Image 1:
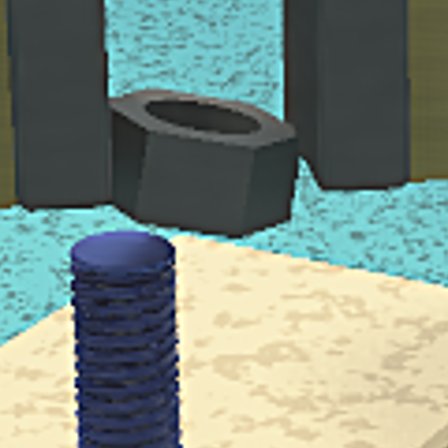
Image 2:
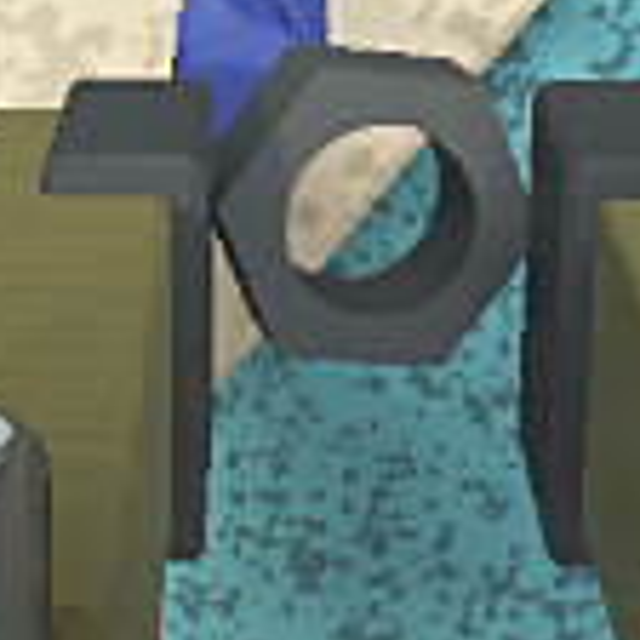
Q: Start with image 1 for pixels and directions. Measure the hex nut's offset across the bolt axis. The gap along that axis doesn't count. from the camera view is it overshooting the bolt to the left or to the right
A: to the right
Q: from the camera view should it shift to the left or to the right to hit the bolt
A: to the left
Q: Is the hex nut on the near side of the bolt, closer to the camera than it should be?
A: Yes
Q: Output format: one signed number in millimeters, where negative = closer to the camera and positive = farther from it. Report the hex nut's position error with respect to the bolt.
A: -2.3
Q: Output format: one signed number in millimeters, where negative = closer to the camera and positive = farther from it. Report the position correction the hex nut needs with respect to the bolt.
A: 2.3
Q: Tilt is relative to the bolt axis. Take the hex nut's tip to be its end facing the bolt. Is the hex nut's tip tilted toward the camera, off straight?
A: Yes.
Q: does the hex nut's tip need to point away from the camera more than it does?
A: yes
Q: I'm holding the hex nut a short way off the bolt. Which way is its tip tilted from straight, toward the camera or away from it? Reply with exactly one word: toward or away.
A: toward
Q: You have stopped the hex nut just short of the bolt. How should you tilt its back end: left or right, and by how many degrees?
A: Left, 11°
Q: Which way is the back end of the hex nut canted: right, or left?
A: It's canted right.
